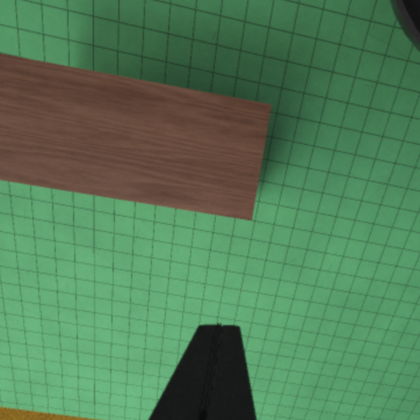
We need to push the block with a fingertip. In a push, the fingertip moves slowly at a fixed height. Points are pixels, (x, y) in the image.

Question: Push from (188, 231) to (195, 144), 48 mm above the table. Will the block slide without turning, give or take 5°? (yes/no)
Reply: no
